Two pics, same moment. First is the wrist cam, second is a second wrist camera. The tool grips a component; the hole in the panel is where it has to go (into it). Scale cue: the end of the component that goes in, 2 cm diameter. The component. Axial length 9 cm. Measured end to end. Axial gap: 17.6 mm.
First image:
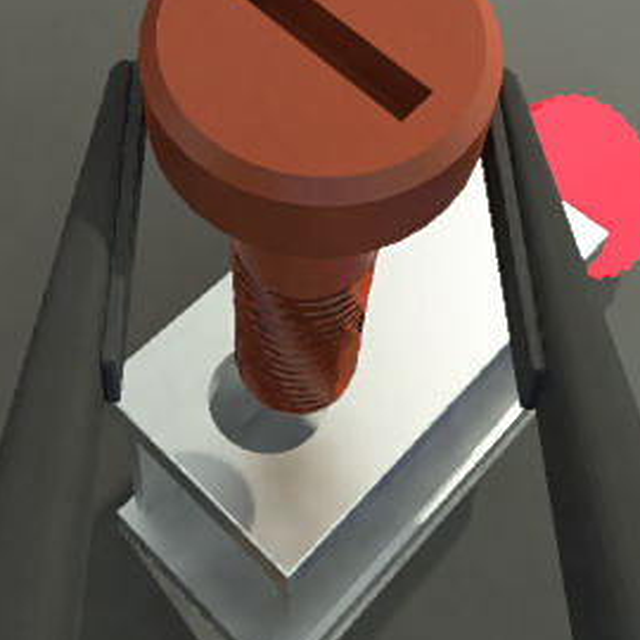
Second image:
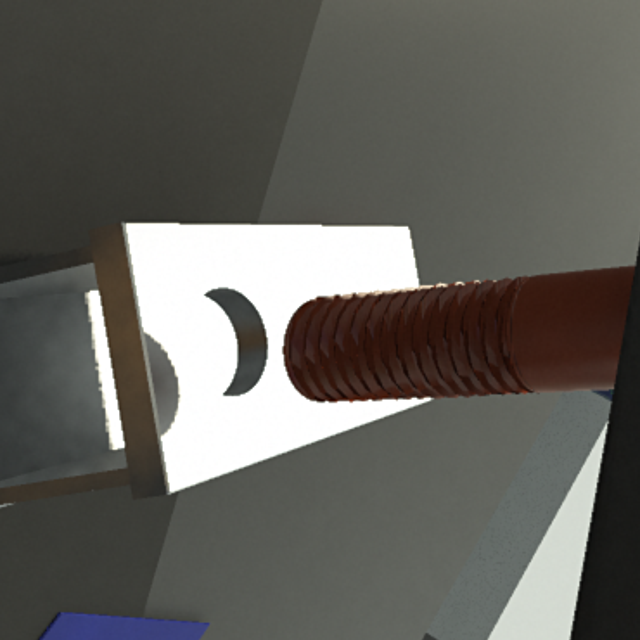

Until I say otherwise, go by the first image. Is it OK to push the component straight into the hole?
No. Tilt the component's tail end 8° further from the camera, pivoting on its tip. Move the component 0.0043 m to the left and 0.0020 m further from the camera. Then guide it straight in.
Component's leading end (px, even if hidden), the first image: [295, 357]
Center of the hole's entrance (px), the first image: [267, 396]
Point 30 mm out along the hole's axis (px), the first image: [271, 303]
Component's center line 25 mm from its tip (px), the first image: [300, 293]
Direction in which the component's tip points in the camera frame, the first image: [-0.01, 0.60, 0.80]
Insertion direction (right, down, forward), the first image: [-0.02, 0.71, 0.71]
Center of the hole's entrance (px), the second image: [229, 341]
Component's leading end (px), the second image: [319, 349]
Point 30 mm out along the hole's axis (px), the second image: [370, 314]
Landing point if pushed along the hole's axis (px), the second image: [238, 364]
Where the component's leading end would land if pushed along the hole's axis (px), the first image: [292, 408]
